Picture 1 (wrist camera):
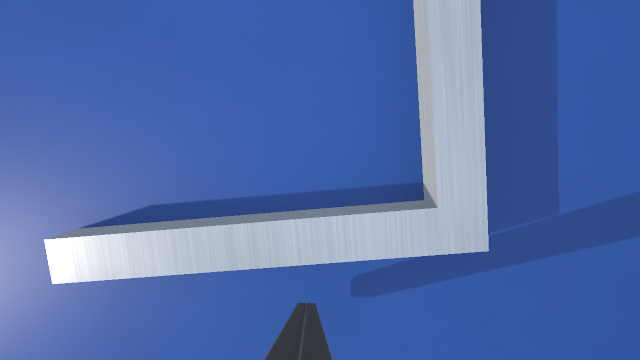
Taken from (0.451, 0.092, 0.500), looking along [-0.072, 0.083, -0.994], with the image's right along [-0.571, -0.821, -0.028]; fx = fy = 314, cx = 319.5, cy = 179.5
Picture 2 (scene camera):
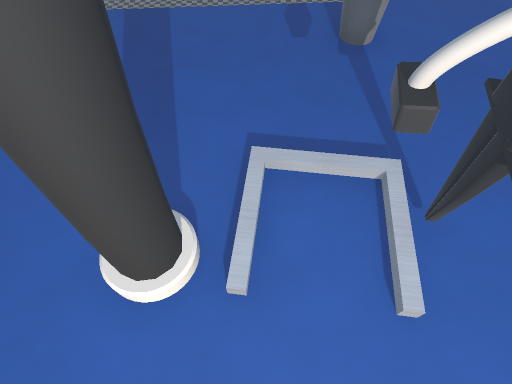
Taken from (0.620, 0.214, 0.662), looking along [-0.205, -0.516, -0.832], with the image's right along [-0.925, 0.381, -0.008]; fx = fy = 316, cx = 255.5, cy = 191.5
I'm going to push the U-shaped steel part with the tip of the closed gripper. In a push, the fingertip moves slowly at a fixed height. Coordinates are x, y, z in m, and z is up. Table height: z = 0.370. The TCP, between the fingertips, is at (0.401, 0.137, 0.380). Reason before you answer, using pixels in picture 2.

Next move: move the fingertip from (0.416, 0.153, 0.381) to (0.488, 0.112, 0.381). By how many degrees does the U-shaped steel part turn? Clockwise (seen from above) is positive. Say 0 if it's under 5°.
Center of mass: (323, 202)
Path: (428, 236) to (342, 227)
Looking along the push, its line passes 0.030 m left of the center of mass.
Pushing on the left turns it clockwise.
Answer: 12
